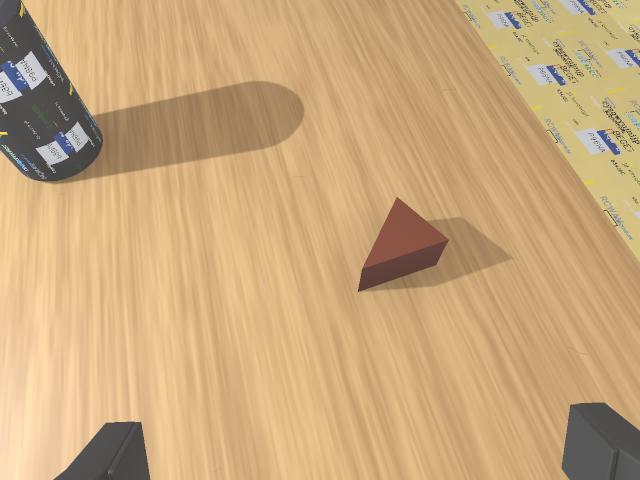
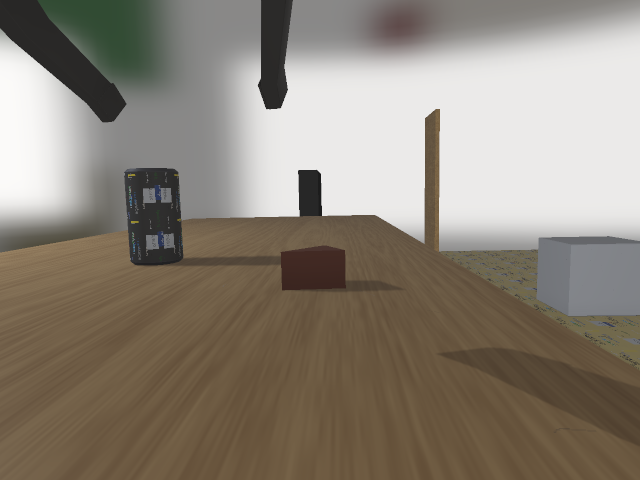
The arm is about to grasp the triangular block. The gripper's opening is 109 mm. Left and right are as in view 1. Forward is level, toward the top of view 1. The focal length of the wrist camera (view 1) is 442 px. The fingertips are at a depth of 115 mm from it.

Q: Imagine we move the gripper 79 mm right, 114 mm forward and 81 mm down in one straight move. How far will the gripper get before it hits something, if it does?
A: All the way

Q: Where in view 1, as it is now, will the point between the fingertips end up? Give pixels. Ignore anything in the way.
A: [482, 230]
